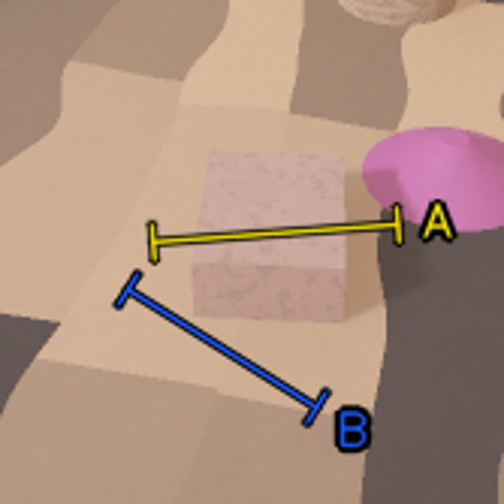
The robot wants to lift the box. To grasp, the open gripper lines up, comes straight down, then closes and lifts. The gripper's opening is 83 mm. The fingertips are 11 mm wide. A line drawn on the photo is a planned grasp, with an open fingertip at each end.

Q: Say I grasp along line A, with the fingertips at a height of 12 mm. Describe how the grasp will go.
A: It's held firmly, and lifts cleanly.
